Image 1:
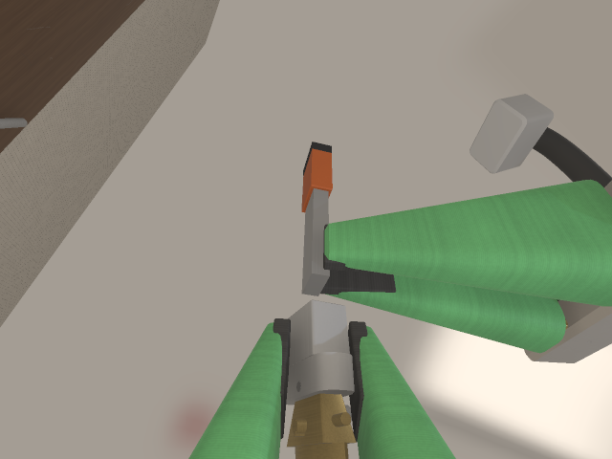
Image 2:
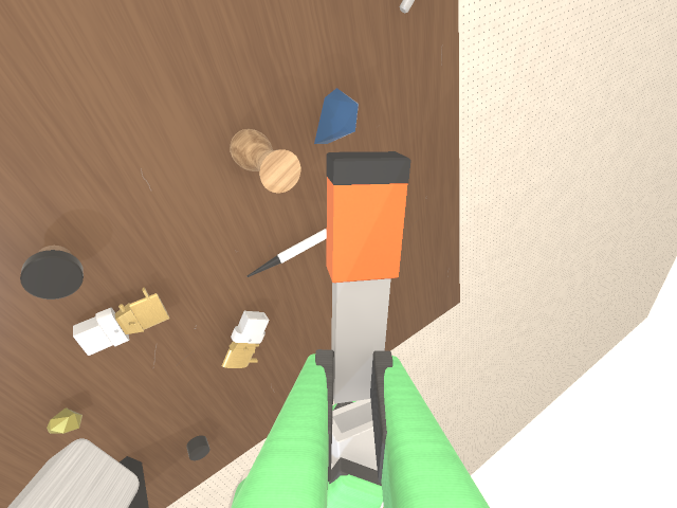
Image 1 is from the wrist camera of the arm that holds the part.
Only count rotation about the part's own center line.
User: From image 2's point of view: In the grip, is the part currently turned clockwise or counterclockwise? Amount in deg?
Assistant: Counterclockwise, 25°
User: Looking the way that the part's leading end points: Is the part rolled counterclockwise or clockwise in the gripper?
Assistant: Clockwise
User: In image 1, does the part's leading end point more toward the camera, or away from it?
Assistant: Away
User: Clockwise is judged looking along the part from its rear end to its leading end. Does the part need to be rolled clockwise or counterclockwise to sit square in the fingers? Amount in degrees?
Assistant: Counterclockwise, 25°
